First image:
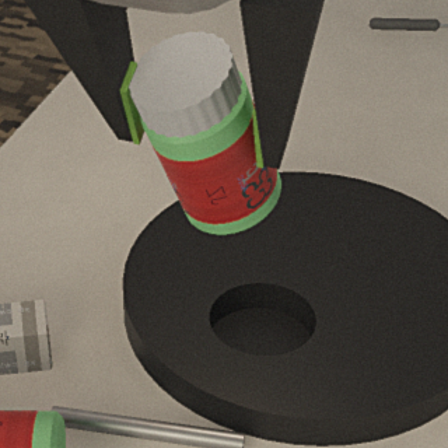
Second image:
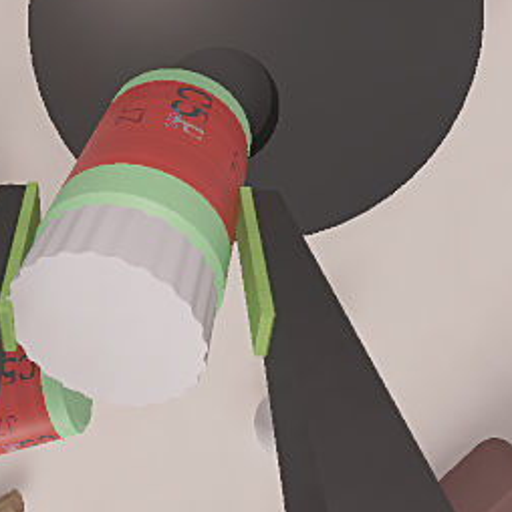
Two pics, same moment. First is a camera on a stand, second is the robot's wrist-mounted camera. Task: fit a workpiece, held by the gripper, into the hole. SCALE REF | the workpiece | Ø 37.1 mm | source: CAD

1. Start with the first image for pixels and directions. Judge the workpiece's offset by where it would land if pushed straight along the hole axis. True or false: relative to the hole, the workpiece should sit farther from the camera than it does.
False
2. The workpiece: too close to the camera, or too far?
Too far
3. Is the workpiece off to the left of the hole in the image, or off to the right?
It's off to the left.
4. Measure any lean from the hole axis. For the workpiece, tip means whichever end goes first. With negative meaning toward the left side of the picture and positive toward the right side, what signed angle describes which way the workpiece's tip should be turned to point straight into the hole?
-17°
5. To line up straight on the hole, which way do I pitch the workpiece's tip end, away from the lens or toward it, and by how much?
Toward the lens, 14°
